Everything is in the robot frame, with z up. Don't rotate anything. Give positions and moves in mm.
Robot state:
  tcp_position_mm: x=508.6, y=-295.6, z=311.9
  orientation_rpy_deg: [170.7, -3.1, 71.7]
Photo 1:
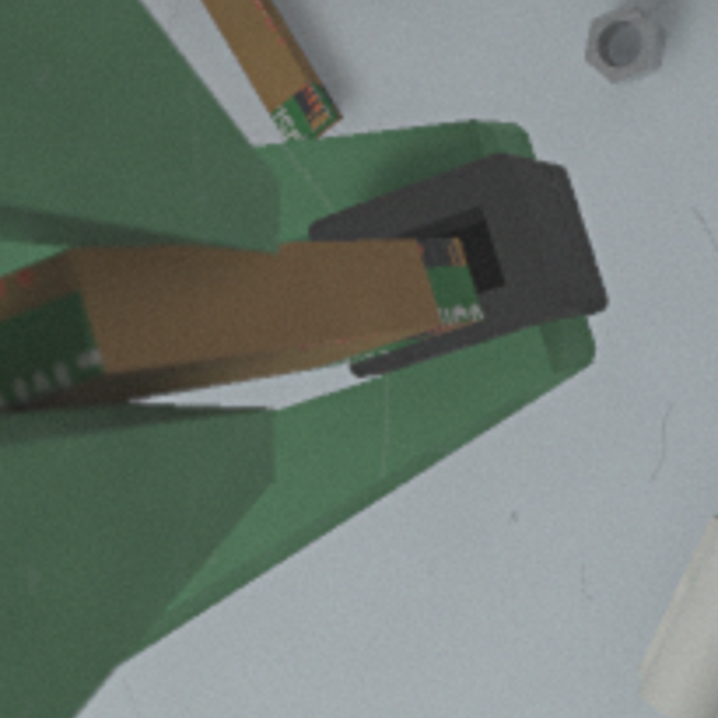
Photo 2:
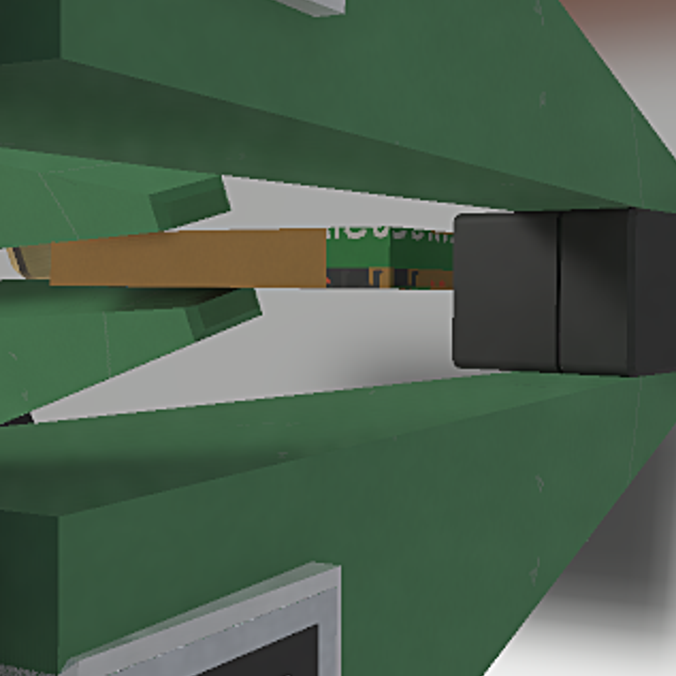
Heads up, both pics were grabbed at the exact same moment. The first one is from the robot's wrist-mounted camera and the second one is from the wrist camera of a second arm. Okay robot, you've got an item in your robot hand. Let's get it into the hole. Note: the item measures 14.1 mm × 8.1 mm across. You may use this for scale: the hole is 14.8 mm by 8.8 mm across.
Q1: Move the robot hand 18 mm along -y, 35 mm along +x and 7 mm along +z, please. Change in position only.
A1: x=35.0, y=-18.0, z=7.0
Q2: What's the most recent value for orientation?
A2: [170.7, -3.1, 71.7]
